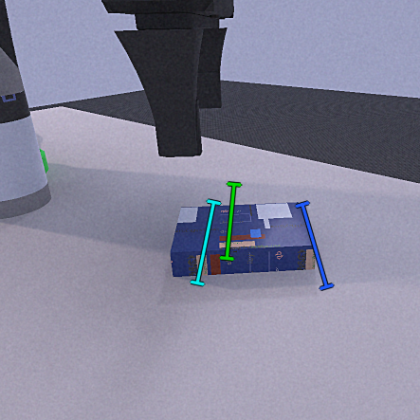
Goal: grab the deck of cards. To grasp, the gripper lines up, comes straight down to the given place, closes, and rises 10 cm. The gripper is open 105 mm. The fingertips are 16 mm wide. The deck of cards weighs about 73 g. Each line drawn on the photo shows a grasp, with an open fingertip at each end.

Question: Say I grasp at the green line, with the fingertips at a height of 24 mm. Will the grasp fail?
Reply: Yes
